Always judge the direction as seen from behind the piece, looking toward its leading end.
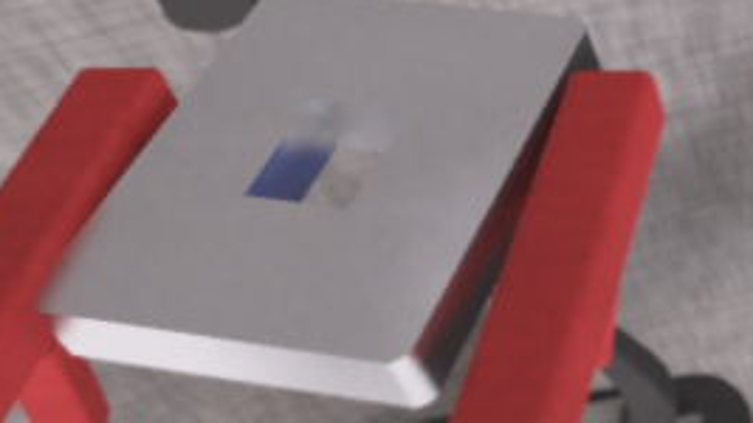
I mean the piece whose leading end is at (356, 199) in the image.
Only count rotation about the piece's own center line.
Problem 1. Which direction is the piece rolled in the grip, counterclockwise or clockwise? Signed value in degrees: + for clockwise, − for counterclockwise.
+9.3
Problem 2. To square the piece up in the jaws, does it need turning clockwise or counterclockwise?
counterclockwise
